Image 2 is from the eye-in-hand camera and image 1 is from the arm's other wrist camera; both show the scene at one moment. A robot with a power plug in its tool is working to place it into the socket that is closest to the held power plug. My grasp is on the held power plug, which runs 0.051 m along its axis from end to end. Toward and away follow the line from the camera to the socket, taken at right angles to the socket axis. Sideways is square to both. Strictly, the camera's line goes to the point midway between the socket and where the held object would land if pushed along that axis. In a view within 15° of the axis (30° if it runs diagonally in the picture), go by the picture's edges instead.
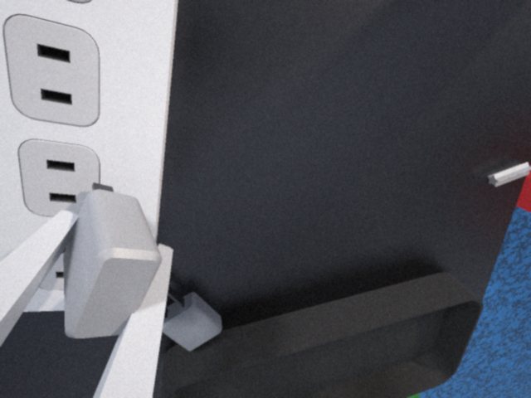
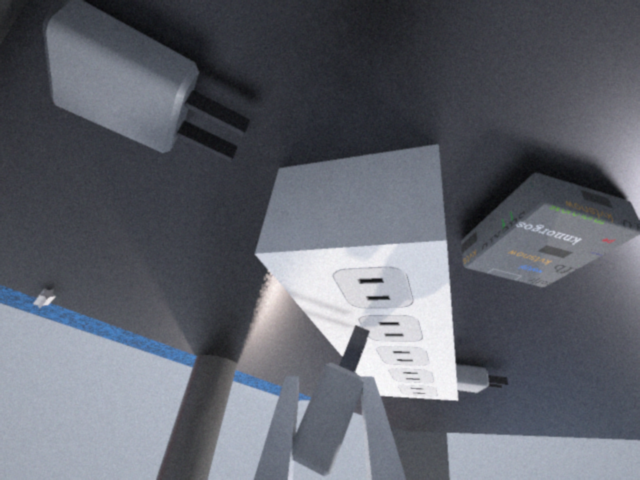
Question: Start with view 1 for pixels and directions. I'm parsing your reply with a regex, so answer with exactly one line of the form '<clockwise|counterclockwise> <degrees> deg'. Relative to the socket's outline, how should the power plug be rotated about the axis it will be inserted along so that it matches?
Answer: counterclockwise 17 deg
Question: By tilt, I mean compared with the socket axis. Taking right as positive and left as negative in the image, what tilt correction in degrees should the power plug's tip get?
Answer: 16°
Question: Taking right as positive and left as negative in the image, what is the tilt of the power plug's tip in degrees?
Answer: -16°
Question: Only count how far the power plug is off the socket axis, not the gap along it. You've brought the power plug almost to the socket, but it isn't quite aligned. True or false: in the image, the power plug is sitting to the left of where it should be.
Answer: False
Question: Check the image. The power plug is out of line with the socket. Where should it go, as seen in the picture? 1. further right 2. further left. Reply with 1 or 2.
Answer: 2
